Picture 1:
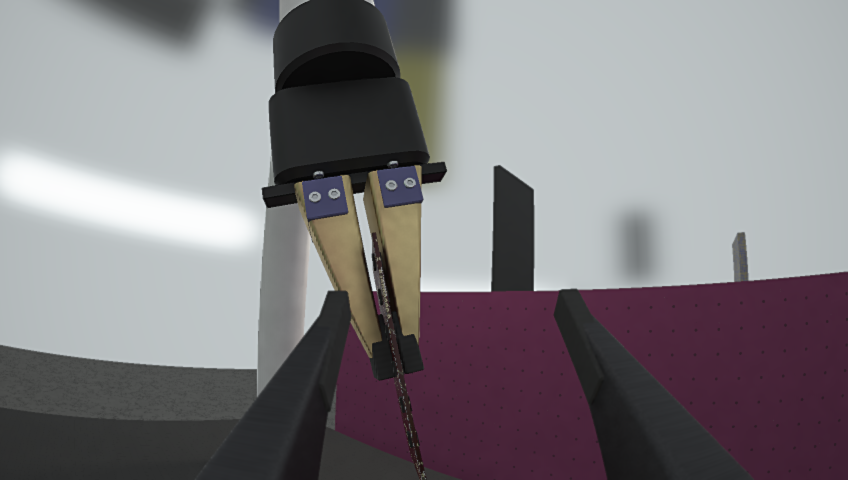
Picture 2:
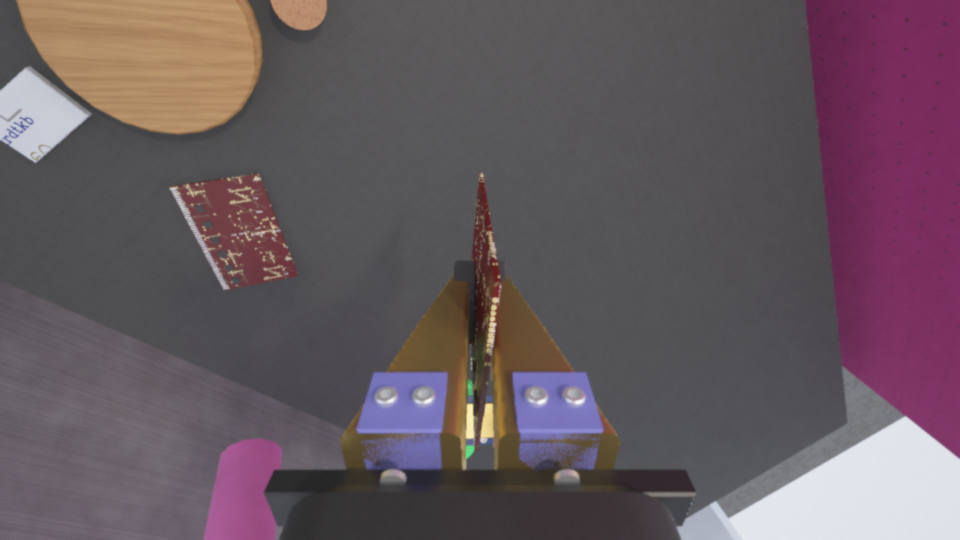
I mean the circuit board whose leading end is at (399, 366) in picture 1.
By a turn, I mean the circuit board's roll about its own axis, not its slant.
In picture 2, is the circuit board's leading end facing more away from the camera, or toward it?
away
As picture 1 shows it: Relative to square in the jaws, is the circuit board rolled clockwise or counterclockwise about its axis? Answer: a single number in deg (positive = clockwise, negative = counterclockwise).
2
